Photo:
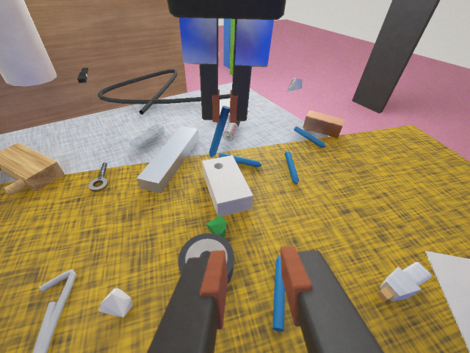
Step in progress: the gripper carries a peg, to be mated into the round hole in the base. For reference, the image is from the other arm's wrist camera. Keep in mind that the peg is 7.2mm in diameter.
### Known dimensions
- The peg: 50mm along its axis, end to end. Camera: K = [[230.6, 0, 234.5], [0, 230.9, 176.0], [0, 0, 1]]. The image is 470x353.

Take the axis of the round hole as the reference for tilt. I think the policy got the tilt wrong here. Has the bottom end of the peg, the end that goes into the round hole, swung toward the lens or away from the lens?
toward
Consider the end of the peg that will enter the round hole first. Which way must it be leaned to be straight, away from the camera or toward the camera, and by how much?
Away from the camera, 9.8°
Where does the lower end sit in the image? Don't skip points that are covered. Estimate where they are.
[211, 157]
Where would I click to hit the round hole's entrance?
[218, 165]
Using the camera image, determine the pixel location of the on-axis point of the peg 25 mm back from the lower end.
[218, 133]
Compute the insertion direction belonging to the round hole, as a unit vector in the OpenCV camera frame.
[-0.04, 0.73, 0.69]
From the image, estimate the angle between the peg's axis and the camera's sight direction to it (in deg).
62.2
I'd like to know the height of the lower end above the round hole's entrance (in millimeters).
12.2
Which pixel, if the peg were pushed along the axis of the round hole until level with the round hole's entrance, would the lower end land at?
[211, 166]
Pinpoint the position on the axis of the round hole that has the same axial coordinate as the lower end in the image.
[218, 156]
